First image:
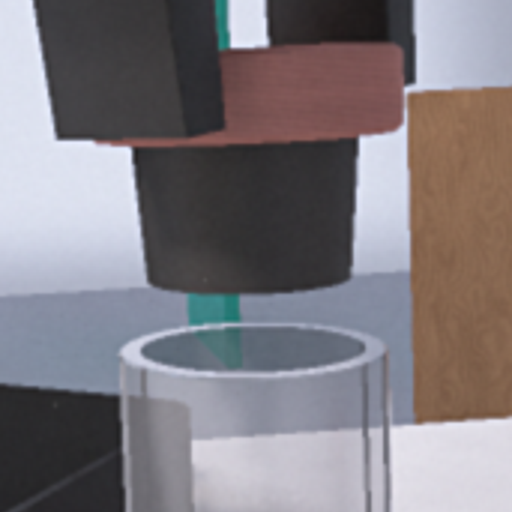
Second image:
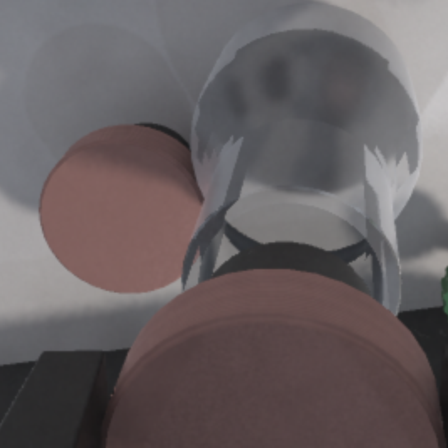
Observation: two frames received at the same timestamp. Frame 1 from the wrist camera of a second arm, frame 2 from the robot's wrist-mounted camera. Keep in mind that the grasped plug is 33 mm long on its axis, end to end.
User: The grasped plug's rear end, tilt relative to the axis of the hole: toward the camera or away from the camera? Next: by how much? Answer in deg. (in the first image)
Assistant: 0°
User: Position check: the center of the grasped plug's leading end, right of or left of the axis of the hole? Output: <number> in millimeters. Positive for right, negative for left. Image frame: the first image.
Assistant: -0.1
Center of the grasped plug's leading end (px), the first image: (248, 278)
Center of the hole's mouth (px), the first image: (251, 347)
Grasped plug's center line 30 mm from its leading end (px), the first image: (240, 72)
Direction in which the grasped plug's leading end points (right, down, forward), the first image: [0.05, 0.99, 0.09]
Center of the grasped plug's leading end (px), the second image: (287, 322)
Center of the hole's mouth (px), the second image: (290, 287)
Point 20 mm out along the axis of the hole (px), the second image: (282, 358)
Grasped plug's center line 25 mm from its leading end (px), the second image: (276, 427)
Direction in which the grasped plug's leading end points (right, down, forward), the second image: [0.06, -0.27, 0.96]
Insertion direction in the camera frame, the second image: [0.06, -0.27, 0.96]
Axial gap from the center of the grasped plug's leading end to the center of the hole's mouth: 10.3 mm
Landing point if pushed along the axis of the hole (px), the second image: (290, 288)
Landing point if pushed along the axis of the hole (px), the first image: (250, 347)
